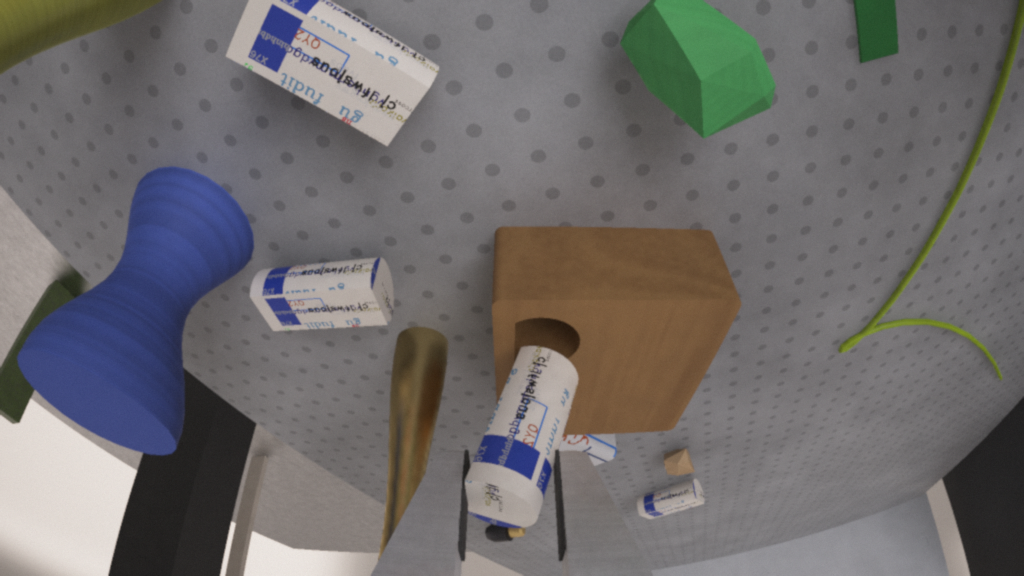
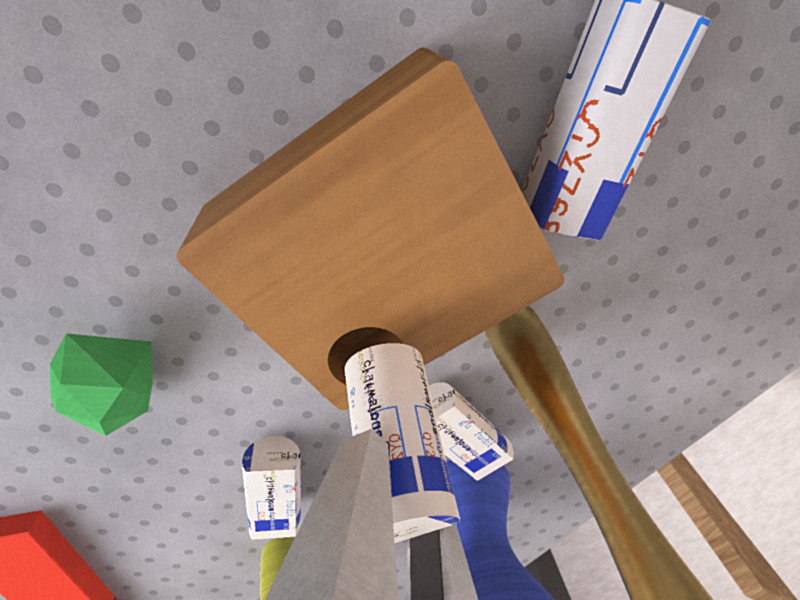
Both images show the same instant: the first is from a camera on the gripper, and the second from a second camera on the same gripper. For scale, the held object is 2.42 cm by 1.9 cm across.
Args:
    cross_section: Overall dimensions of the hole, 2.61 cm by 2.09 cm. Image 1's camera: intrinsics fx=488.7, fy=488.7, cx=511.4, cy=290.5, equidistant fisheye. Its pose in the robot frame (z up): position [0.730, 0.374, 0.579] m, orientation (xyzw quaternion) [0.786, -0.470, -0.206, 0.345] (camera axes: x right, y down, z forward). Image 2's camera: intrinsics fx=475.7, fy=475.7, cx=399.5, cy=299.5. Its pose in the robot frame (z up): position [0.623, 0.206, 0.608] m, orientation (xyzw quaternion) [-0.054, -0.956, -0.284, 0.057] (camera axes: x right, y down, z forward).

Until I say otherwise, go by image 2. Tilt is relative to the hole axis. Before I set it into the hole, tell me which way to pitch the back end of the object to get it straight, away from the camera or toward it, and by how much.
Toward the camera by 19°
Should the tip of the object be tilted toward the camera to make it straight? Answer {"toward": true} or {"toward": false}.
{"toward": false}
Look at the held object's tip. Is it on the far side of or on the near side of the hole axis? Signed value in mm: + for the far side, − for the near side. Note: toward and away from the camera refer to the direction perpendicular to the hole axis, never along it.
-3.1
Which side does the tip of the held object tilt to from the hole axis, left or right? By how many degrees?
left, 1°
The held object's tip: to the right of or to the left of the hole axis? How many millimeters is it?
right, 4.8 mm
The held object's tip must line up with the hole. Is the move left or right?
left
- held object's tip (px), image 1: (540,373)
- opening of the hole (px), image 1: (539,343)
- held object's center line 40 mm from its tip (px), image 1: (501,479)
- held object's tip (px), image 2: (383,365)
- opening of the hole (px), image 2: (367,359)
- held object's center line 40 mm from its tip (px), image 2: (407,496)
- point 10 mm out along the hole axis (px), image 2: (370,379)
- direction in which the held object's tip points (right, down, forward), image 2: [-0.17, -0.78, 0.60]
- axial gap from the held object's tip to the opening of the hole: 7.7 mm
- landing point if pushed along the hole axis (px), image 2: (381,349)
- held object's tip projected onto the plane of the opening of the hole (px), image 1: (540,354)
